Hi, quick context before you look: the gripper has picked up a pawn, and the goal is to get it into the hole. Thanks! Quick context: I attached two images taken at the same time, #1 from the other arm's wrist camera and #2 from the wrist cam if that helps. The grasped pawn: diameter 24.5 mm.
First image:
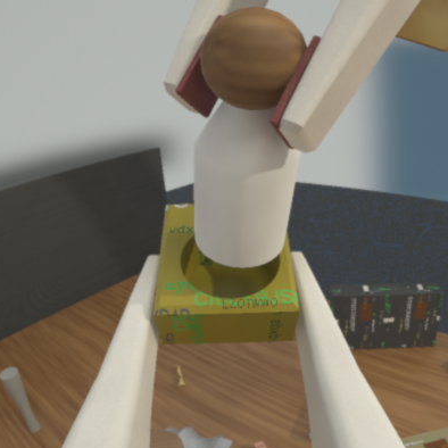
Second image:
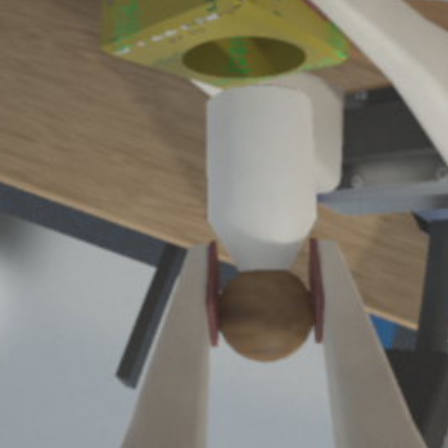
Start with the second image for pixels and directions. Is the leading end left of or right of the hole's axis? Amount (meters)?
right, 0.003 m
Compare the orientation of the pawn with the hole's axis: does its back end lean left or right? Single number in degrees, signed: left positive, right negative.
0
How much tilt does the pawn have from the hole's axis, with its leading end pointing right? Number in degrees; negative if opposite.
0
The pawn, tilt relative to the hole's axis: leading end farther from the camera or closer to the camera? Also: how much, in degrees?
farther, 4 degrees
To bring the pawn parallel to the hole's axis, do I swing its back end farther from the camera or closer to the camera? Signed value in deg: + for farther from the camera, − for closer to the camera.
4
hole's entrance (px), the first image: (230, 257)
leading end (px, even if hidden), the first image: (239, 236)
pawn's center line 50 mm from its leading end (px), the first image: (254, 56)
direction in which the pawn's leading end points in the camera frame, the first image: [-0.06, 0.67, 0.74]
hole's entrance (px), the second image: (244, 59)
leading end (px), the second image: (258, 102)
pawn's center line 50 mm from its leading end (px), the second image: (265, 316)
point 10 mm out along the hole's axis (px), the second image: (244, 98)
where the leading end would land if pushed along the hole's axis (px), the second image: (258, 59)
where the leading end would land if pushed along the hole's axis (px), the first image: (239, 262)
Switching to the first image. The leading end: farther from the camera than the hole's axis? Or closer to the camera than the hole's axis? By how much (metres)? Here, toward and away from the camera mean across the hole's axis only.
closer, 0.002 m
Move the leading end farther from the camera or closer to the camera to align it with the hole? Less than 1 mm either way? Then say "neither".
farther
